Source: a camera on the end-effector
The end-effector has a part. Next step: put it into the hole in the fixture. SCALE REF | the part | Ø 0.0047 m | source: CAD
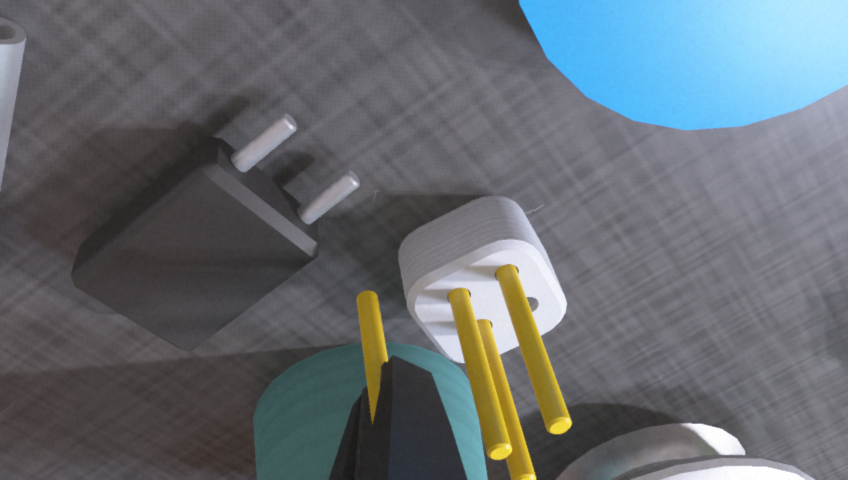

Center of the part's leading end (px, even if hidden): [366, 297]
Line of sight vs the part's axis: 38°
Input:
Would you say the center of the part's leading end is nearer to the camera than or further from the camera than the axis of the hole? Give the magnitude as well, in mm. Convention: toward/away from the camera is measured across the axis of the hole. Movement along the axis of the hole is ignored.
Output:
Nearer, 14.9 mm
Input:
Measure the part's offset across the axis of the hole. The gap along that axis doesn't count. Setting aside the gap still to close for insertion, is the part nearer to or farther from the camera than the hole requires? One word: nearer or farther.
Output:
nearer
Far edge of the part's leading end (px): [368, 303]
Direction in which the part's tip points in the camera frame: [-0.15, -0.54, 0.83]
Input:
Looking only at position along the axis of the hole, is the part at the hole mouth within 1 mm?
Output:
Yes
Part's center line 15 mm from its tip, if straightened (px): [373, 347]
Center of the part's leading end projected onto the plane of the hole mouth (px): [366, 296]
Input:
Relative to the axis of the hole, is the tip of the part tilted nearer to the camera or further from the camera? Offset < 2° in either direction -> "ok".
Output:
Further
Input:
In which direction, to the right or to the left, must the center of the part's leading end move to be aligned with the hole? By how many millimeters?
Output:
Right, 34.9 mm
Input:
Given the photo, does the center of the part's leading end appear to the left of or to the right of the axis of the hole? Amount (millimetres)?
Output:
Left, 34.9 mm
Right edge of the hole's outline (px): [538, 302]
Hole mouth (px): [527, 305]
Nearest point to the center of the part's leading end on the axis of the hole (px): [527, 306]
